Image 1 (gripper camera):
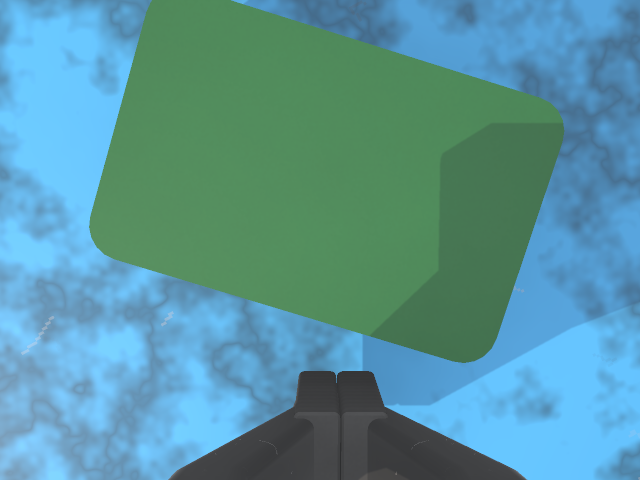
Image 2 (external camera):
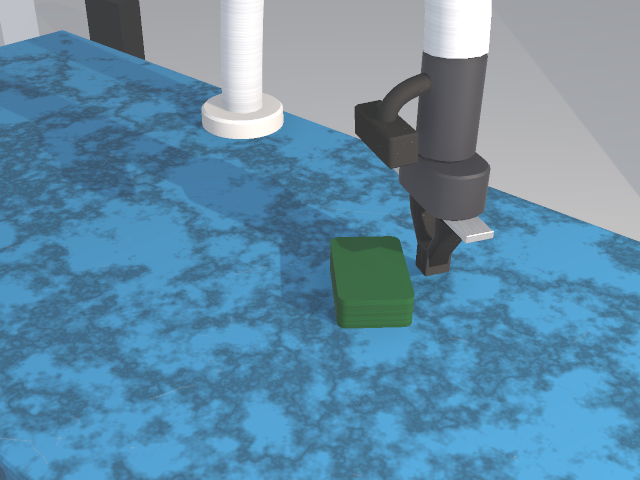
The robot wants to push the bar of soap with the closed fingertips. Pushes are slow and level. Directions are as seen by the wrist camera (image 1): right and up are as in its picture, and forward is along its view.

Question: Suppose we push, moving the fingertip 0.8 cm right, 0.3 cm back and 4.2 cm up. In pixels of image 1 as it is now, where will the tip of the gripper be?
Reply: (371, 240)

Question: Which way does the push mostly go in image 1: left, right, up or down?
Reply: up

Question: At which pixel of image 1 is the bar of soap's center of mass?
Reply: (324, 182)

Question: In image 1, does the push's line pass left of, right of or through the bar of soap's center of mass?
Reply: Right of it

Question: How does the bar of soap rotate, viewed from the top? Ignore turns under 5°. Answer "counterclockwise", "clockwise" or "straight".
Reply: counterclockwise

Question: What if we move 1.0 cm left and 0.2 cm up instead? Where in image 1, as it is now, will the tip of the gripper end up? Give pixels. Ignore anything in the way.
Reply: (293, 406)
